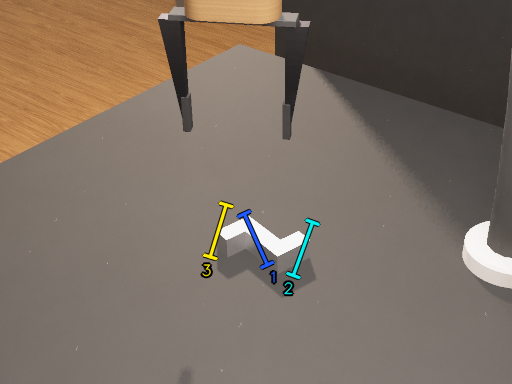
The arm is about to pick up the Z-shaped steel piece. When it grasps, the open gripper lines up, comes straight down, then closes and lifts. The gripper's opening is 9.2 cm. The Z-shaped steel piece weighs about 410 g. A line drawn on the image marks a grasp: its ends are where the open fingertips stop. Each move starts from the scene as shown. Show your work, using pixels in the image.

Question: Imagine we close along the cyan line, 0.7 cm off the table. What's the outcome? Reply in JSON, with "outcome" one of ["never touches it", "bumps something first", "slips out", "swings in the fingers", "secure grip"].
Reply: Open fingertips: (293, 275) and (312, 222)
Way in: clear.
The fingers overlap it by 1.7 cm from their tips.
They meet a corner or a slope.
That's too steep for friction to hold.
Answer: {"outcome": "slips out"}

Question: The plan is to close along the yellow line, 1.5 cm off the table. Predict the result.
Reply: Open fingertips: (210, 256) and (226, 204)
Way in: clear.
The fingers overlap it by 0.8 cm from their tips.
They only catch its edge, so the first finger pushes it aside.
Answer: A finger catches its edge, and pushes it aside.
